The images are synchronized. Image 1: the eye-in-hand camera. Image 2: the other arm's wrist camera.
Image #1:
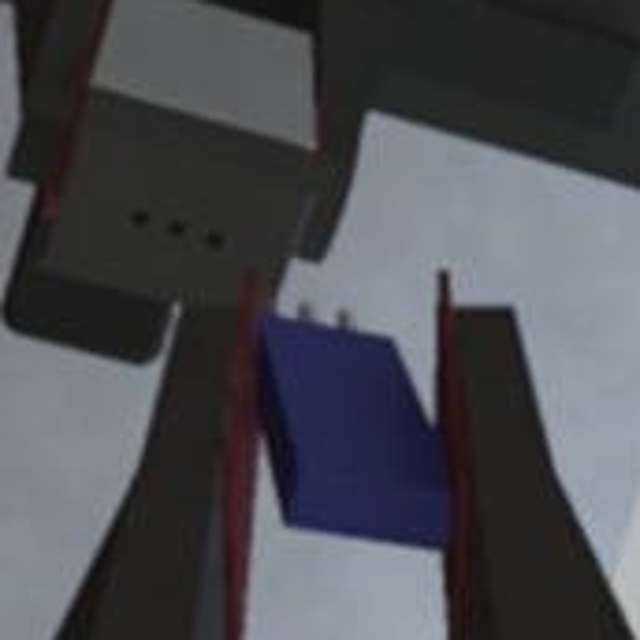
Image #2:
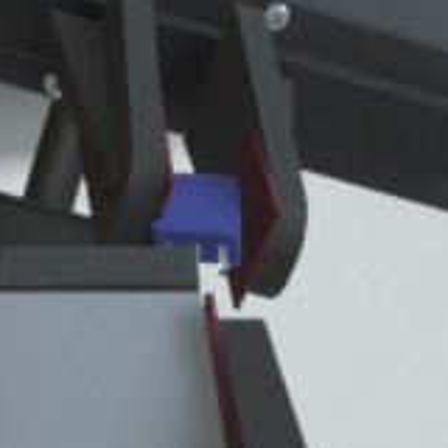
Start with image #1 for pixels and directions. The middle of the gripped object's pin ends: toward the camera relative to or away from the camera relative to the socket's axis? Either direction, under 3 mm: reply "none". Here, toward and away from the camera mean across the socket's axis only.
none

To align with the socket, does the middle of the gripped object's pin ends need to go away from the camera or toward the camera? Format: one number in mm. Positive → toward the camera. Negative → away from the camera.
2.1

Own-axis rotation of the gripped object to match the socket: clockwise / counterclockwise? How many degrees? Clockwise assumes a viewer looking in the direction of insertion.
Clockwise, 3°

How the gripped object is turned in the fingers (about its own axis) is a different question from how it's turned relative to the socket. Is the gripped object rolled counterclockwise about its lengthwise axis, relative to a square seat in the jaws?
No

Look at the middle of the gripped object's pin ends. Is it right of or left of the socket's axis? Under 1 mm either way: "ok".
Right

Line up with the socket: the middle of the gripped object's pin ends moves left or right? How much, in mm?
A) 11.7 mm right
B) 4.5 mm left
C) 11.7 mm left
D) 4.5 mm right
C

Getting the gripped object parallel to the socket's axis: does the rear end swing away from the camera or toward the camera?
Away

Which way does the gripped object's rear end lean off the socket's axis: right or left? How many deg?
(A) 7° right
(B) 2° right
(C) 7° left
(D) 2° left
A

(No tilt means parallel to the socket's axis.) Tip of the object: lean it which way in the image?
Right
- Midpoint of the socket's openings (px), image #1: (176, 230)
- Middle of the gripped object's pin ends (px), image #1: (305, 307)
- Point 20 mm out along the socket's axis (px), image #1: (161, 341)
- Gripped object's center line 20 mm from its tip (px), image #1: (340, 412)
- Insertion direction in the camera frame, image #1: [-0.04, -0.38, 0.93]
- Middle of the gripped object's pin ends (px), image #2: (194, 270)
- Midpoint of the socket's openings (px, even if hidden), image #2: (98, 302)
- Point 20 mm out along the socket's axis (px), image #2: (98, 226)
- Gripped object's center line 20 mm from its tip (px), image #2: (196, 219)
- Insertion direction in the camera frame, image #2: [-0.01, 0.42, -0.91]
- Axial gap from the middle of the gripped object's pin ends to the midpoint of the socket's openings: 9.4 mm
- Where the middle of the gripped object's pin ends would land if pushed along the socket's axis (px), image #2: (200, 308)
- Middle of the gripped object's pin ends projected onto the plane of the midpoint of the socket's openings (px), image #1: (304, 257)

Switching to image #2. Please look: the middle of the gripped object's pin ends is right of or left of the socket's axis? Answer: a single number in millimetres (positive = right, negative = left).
11.8

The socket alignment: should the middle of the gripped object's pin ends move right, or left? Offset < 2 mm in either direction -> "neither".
Left
